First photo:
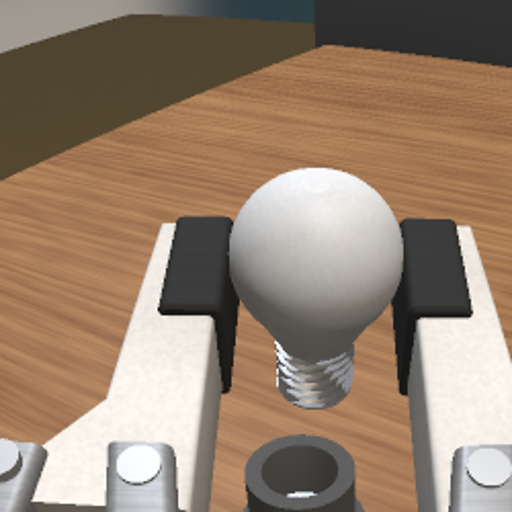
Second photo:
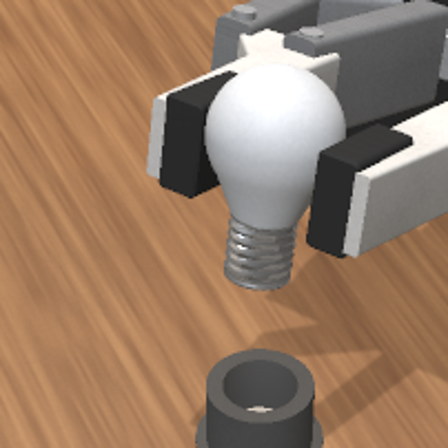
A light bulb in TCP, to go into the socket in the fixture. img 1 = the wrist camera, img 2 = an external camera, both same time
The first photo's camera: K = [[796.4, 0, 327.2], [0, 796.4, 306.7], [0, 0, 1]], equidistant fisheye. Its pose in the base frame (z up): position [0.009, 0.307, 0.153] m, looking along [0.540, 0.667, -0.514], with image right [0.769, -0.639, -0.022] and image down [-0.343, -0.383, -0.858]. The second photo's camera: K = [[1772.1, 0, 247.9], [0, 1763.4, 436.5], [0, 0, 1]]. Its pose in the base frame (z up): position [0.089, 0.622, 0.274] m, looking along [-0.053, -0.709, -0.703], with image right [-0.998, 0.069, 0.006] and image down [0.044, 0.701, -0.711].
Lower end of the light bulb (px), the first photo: (314, 381)
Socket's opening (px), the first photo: (299, 470)
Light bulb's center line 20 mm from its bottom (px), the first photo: (315, 288)
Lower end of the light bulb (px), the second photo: (256, 276)
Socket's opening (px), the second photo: (260, 385)
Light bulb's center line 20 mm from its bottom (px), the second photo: (270, 169)
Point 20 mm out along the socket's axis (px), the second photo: (261, 299)
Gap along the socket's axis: 21.5 mm
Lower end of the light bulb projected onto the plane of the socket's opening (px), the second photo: (255, 368)
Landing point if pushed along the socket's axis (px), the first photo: (318, 482)
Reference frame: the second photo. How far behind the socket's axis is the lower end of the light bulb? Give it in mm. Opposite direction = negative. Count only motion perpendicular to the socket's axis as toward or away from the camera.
4.5
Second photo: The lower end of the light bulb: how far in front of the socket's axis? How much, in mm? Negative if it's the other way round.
-4.5
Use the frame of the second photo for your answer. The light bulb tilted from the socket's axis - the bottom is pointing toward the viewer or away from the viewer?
Toward
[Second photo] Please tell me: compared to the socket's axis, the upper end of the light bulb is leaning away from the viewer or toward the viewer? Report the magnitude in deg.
12.9° away
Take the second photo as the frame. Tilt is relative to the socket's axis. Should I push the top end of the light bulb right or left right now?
Left
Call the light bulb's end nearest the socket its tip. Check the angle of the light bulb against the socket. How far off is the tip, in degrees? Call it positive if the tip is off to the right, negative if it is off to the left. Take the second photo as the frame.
-6.2°
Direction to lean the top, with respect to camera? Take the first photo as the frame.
Away from the camera.
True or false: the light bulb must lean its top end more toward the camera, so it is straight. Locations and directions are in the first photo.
False
